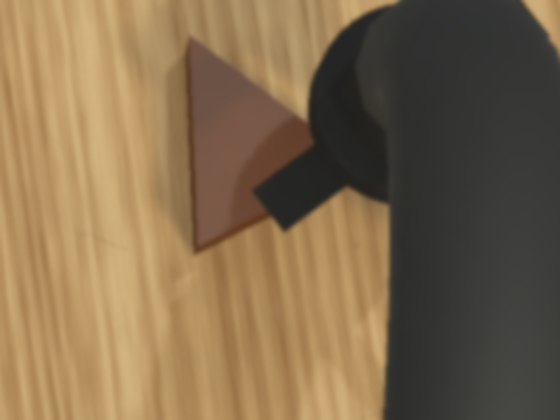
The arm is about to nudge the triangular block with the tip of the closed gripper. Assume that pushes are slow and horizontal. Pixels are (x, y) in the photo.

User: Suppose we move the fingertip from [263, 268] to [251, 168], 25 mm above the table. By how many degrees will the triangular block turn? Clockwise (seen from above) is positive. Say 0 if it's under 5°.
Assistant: 0
